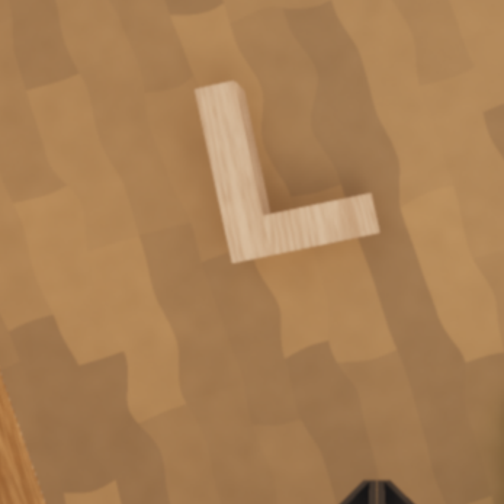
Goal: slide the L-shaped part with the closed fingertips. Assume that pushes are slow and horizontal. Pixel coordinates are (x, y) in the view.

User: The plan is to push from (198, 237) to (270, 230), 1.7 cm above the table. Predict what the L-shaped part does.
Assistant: It slides, and turns counterclockwise by about 25° (seen from above).
